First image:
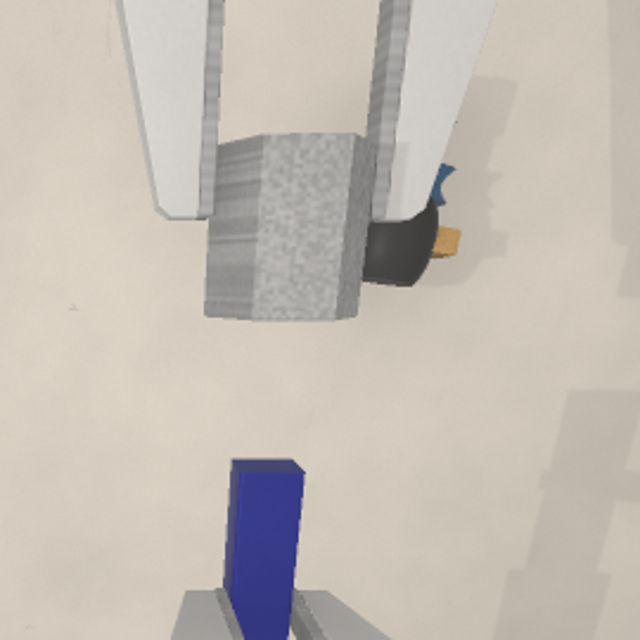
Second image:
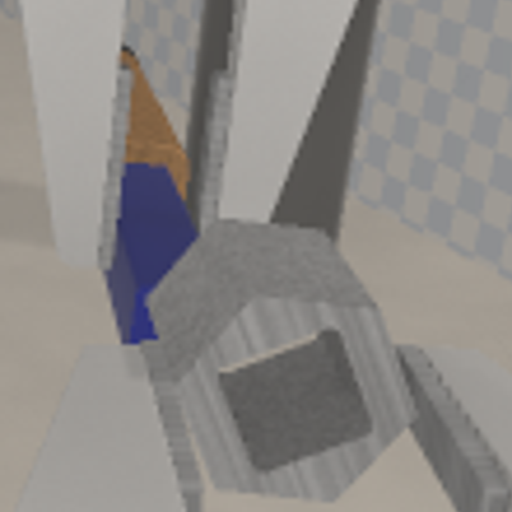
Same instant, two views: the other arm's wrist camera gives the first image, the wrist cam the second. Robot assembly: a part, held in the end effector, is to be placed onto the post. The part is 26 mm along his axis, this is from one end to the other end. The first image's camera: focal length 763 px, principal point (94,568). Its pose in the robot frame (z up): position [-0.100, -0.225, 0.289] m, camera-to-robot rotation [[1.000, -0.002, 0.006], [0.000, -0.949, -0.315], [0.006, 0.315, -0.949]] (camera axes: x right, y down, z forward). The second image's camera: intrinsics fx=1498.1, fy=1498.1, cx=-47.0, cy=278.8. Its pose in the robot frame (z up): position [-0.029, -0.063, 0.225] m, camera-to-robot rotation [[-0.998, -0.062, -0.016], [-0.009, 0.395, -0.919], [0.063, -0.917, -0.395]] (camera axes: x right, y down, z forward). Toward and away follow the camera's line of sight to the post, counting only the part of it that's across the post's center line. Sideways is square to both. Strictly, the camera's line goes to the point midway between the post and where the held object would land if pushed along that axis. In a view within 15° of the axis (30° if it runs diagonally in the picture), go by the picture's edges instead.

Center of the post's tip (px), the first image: (267,465)
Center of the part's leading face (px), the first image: (280,317)
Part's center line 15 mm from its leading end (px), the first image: (288,219)
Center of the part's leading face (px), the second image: (251,310)
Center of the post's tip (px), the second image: (176,330)
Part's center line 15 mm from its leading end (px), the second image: (275,361)
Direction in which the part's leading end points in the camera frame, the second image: [0.01, -0.35, 0.94]
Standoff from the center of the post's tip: 29.0 mm
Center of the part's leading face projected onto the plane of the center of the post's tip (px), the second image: (213,232)
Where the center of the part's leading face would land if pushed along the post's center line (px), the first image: (266,484)
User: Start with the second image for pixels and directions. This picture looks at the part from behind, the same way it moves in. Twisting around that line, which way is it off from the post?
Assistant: Counterclockwise.
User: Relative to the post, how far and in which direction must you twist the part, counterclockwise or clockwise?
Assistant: Twist it 28° clockwise.
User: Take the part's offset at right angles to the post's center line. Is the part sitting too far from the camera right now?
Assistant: No
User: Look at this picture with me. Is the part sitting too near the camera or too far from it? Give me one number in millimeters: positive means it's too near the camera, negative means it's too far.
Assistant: +11.6 mm
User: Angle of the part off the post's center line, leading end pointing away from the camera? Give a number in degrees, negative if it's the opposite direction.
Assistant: 0
